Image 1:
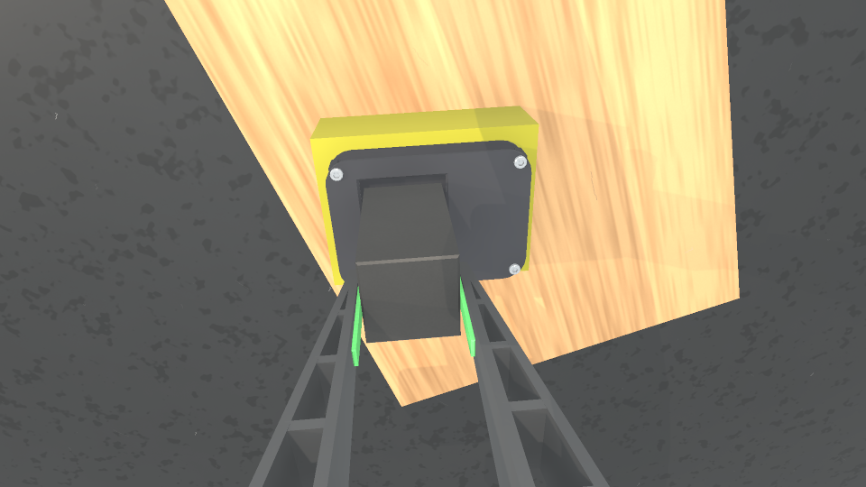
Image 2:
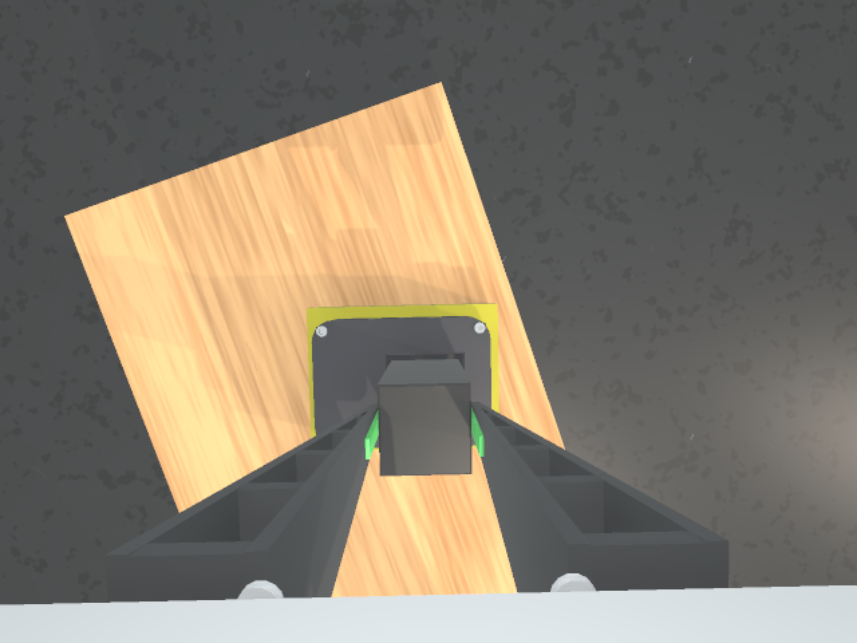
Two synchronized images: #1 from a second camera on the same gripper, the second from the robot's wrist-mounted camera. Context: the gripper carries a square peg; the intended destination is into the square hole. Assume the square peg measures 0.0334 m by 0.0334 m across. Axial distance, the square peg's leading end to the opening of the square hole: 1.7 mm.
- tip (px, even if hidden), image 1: (405,219)
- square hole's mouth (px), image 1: (405,217)
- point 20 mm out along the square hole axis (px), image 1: (406,238)
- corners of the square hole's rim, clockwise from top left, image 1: (358,181), (445,175), (447,250), (367,256)
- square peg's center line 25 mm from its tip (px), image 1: (407,246)
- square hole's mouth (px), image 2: (425,391)
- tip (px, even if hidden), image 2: (425,392)
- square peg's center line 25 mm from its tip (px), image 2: (425,404)
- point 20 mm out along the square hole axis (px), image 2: (425,401)
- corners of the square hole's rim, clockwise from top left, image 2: (387,355), (462,353), (463,427), (389,429)
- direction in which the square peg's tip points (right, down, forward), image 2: [0.00, -0.05, 1.00]
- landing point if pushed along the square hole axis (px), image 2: (425,391)
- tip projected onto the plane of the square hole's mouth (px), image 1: (405,217)
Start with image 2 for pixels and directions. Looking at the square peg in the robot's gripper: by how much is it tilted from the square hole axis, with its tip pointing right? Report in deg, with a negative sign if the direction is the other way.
0
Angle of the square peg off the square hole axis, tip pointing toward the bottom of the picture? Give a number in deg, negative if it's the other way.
0
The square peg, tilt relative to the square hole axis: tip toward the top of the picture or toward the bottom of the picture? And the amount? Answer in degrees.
0°
